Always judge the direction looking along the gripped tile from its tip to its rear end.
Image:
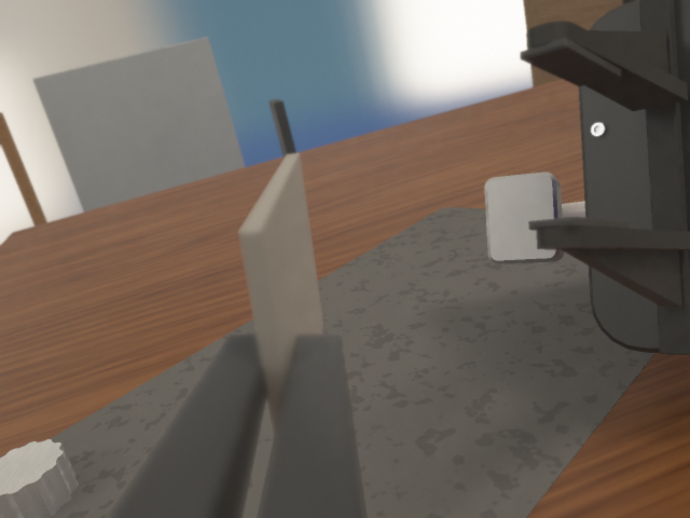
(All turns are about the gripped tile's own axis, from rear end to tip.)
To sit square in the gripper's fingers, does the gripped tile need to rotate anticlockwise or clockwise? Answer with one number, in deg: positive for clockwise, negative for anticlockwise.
-7

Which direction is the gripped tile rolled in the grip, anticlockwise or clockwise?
Clockwise
